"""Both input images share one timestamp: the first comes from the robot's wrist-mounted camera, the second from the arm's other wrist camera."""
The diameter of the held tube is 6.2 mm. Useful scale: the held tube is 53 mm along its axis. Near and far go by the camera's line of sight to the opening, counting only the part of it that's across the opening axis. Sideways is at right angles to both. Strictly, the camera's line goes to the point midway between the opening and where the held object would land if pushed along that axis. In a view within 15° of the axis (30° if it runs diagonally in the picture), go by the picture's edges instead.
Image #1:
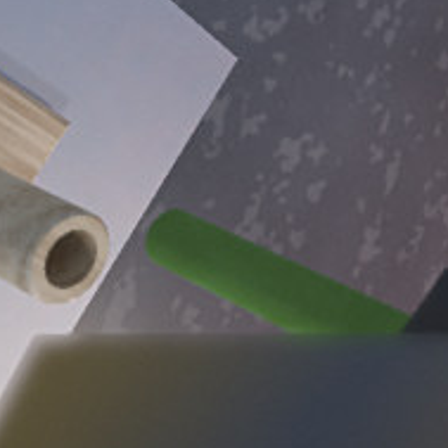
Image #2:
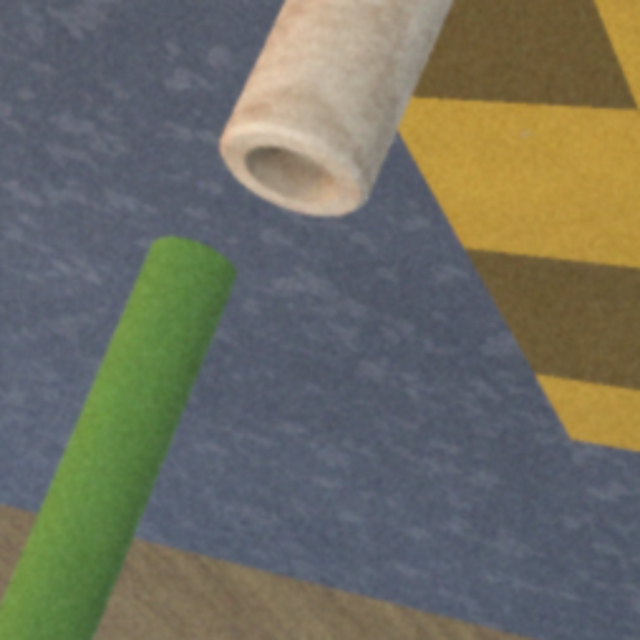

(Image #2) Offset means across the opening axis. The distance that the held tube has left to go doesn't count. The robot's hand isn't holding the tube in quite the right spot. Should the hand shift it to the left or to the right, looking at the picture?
It should shift it to the right.

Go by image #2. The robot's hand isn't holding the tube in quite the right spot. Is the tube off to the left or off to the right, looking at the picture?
It's off to the left.

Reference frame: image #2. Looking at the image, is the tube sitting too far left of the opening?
Yes

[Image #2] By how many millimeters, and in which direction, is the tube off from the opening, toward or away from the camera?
8.5 mm away from the camera

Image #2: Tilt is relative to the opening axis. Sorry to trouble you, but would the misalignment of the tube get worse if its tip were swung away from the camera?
Yes

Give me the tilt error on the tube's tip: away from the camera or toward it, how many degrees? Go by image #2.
Away from the camera, 2°

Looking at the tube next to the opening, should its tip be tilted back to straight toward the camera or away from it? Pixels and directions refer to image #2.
Its tip should be tilted back toward the camera.

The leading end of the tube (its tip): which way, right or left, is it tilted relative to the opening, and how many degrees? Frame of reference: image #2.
Left, 2°
